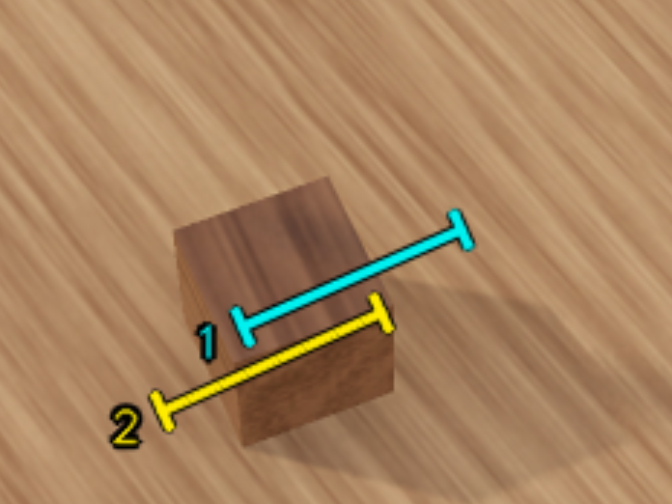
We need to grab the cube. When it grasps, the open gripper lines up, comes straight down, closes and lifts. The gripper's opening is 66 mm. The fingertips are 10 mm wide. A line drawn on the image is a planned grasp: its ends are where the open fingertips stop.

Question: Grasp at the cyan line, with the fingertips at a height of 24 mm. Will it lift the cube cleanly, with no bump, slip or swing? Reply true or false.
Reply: false
